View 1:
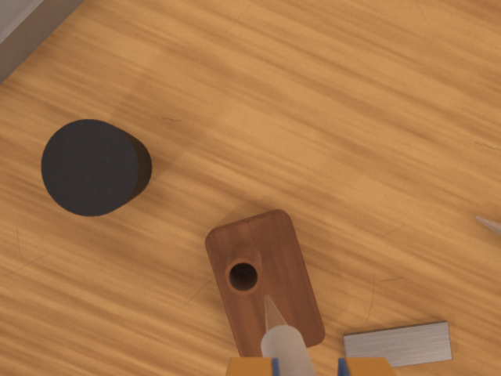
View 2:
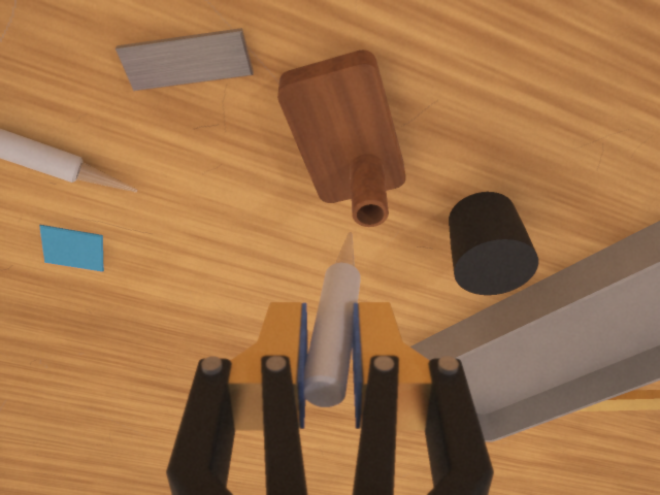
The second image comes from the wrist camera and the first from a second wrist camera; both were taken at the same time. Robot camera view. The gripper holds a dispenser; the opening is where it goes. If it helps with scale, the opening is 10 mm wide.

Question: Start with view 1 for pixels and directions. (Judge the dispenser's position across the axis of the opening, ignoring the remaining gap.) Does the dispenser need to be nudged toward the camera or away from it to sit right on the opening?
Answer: Toward it
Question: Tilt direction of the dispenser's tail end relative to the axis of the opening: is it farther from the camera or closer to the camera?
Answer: farther
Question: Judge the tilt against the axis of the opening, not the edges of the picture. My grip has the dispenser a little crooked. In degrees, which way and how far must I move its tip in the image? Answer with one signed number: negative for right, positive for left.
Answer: -7°
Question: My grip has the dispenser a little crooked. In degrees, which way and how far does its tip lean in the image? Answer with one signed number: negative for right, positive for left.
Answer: 7°
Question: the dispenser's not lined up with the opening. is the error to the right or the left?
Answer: to the right
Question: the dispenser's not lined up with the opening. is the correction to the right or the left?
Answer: to the left
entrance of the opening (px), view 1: (243,276)
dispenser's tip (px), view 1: (266,296)
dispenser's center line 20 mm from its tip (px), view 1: (278,333)
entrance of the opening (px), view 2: (370,214)
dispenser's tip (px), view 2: (350,233)
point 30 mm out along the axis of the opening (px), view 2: (375,276)
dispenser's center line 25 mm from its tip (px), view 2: (342,277)
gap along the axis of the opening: 12.9 mm
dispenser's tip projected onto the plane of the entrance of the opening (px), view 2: (349,208)
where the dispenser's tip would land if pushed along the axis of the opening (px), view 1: (265,285)
